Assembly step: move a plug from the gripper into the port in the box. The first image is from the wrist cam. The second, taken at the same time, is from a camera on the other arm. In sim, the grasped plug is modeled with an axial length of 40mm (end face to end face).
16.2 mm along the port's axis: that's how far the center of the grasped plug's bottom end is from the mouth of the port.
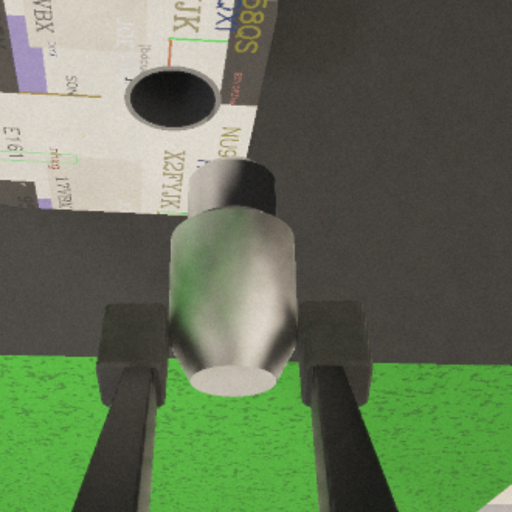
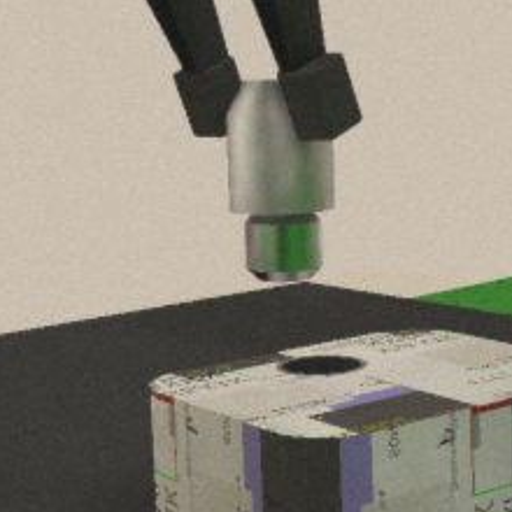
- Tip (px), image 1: [231, 174]
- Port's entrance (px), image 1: [172, 100]
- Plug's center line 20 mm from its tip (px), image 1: [232, 272]
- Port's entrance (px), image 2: [321, 365]
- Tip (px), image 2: [284, 277]
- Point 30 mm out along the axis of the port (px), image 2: [316, 213]
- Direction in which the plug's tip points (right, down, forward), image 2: [0.03, 0.99, 0.11]
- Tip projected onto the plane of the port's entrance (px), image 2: [287, 356]
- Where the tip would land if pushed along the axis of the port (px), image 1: [231, 102]

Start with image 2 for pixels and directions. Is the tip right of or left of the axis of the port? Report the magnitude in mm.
7 mm left

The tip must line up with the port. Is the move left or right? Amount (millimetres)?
7 mm right

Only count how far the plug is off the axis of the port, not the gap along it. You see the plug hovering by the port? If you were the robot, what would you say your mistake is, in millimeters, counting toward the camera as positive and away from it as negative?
-9 mm
